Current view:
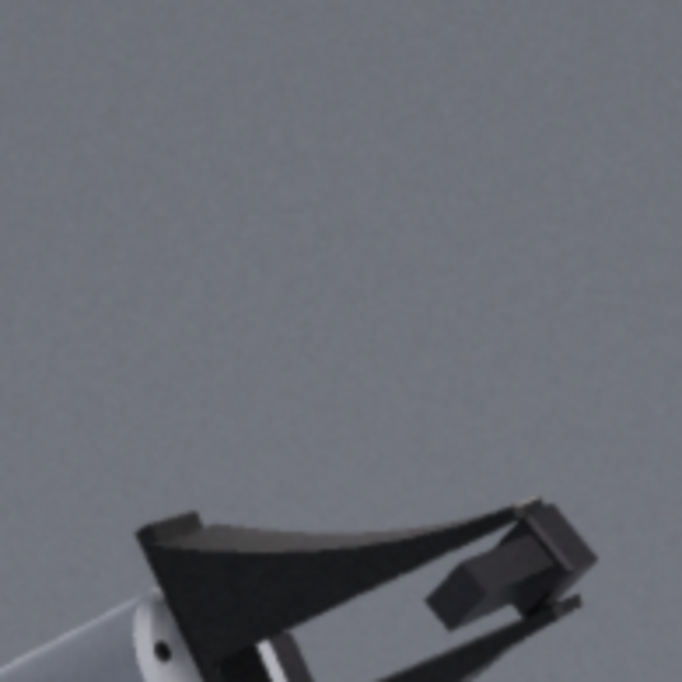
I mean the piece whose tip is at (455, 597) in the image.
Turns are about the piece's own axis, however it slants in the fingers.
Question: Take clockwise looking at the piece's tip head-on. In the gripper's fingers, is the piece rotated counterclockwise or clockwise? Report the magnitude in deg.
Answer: 19 deg counterclockwise

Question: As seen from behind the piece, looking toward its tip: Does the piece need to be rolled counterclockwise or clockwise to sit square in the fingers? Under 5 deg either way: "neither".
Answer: counterclockwise

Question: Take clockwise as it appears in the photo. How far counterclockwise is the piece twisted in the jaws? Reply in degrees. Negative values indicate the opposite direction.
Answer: 19

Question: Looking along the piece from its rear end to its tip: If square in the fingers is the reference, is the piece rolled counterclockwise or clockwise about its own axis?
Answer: clockwise
